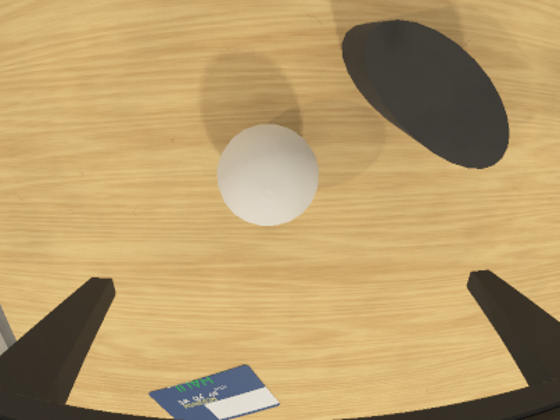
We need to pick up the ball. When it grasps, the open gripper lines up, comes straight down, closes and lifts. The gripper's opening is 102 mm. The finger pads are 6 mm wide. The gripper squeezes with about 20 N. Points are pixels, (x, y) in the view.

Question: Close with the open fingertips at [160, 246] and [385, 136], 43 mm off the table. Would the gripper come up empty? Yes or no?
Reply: Yes
